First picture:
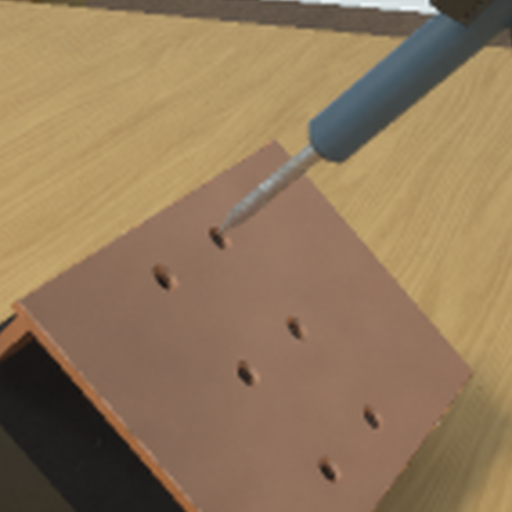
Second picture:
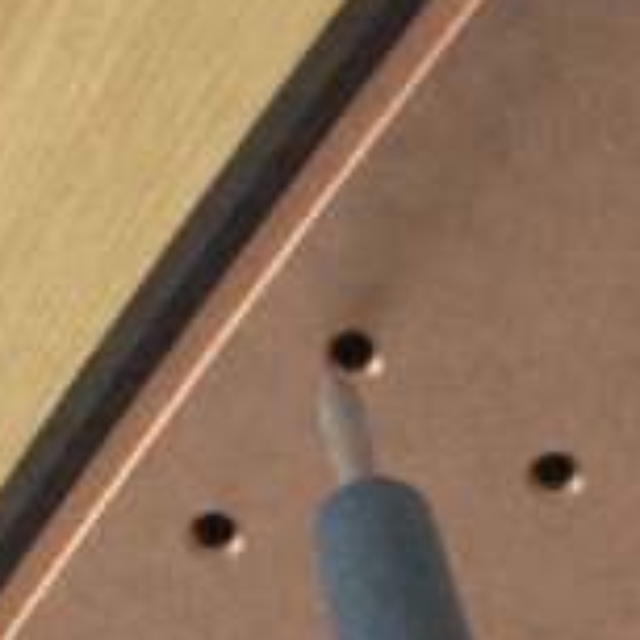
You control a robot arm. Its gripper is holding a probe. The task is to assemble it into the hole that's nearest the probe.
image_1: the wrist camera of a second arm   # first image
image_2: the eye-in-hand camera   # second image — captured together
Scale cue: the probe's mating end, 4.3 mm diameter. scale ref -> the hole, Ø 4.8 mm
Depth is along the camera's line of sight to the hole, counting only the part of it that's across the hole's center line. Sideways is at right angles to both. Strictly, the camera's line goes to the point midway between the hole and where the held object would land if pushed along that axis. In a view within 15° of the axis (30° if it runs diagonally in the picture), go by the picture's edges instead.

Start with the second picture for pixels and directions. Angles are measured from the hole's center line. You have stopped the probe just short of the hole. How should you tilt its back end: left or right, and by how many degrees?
Left, 5°
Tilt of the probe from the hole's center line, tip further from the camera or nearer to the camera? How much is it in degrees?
Further, 3°
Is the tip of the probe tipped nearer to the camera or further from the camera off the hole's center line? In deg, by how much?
Further, 3°
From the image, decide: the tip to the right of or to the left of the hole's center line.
Left
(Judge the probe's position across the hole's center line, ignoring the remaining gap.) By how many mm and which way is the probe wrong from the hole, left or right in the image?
2 mm left
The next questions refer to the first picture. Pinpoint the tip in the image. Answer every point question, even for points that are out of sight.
(218, 232)
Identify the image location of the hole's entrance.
(220, 238)
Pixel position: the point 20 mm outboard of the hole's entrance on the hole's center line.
(276, 187)
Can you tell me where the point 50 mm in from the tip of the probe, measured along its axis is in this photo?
(380, 97)
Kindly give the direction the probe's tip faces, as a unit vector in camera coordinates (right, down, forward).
[-0.71, 0.53, 0.46]
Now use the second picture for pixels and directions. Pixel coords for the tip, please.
(332, 372)
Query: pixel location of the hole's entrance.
(352, 357)
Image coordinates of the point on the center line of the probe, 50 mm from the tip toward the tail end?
(396, 622)
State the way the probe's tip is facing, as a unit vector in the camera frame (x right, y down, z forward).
[-0.17, -0.58, 0.80]
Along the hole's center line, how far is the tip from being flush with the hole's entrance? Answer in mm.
2 mm
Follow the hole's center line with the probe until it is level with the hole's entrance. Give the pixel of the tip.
(332, 364)
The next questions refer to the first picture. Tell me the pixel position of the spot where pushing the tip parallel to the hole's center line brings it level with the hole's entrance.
(213, 236)
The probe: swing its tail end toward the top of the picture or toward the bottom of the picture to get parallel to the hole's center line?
Up
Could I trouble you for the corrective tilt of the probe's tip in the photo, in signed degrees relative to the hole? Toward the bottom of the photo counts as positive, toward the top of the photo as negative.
+3°
